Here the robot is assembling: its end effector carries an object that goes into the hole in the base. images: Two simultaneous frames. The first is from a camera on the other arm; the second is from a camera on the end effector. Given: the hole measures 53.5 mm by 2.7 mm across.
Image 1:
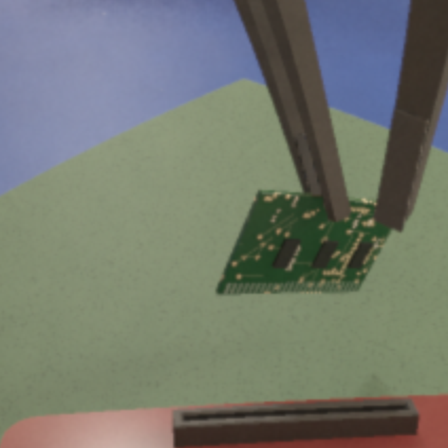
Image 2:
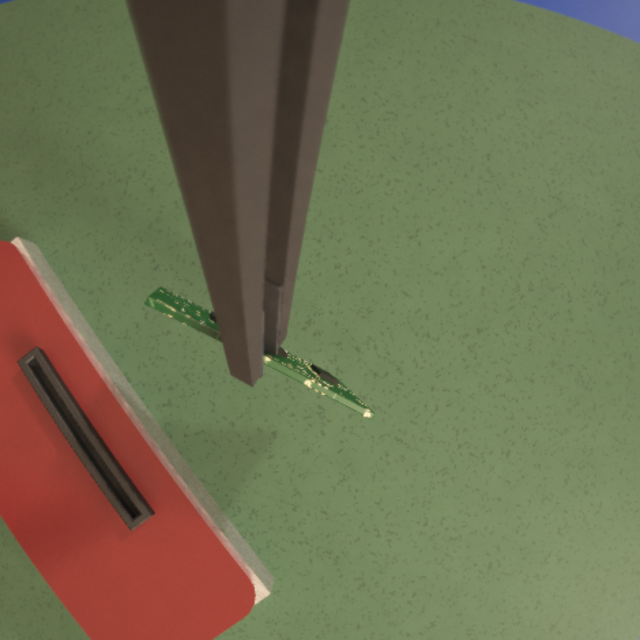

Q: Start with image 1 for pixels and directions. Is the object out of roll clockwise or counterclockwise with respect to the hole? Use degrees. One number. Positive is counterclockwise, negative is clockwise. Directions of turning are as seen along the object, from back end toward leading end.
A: 27
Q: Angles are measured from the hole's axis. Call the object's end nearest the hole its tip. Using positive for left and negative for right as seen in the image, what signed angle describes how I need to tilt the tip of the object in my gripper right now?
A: -21°
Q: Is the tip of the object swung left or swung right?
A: It's swung left.
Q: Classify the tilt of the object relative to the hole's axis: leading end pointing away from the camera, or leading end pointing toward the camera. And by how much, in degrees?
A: away, 7°
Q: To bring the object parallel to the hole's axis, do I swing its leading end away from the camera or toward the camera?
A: toward
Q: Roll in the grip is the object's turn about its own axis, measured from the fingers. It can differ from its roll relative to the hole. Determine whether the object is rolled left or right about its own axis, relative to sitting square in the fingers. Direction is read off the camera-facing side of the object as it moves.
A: right
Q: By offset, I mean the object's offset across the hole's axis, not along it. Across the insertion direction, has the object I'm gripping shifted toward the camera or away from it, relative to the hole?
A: It has shifted away from the camera.
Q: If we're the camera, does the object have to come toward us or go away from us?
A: toward us
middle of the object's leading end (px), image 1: (291, 291)
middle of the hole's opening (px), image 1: (296, 410)
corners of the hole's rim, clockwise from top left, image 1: (182, 413), (405, 402), (407, 408), (182, 420)
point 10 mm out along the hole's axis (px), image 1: (298, 374)
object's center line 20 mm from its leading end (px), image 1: (319, 235)
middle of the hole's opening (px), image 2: (79, 436)
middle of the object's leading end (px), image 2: (249, 334)
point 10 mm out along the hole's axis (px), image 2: (68, 435)
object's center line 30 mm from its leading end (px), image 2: (264, 357)
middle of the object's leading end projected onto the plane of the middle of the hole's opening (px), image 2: (248, 339)
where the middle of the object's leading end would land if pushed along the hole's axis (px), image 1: (290, 310)
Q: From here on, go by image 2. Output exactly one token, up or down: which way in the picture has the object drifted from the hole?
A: up
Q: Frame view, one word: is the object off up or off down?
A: up
